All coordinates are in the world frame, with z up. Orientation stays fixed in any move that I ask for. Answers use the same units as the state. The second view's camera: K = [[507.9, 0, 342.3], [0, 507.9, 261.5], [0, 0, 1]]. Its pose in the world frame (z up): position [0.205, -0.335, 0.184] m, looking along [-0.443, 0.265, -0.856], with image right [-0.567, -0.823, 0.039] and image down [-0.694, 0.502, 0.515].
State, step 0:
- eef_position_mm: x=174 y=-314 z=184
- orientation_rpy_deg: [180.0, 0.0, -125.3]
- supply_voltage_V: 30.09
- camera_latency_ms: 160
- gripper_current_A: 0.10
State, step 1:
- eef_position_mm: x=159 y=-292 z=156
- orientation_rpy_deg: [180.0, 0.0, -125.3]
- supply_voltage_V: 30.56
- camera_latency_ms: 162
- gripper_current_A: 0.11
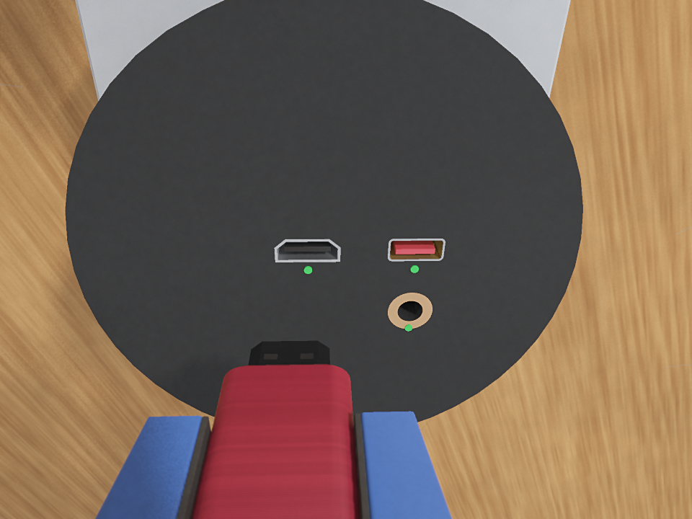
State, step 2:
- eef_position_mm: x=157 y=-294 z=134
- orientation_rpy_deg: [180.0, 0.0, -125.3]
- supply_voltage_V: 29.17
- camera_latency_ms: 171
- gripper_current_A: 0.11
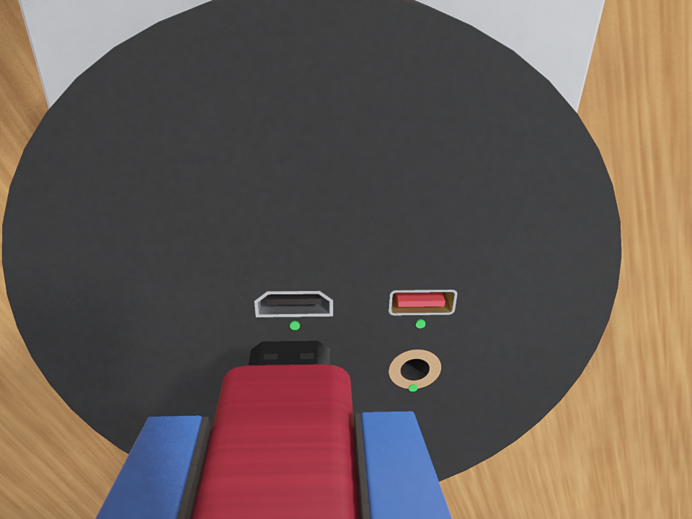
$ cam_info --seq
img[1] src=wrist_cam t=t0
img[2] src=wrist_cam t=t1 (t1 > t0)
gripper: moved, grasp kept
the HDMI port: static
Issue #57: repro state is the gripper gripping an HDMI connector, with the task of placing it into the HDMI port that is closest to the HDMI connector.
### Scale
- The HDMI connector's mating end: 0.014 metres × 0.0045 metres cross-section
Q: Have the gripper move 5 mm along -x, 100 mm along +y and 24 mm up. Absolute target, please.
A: x=152 y=-194 z=158
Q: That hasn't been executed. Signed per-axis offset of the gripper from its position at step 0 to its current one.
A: x=-17 y=20 z=-50
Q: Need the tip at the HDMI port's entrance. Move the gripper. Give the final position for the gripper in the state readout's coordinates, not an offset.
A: x=157 y=-294 z=120
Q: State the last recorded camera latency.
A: 171 ms
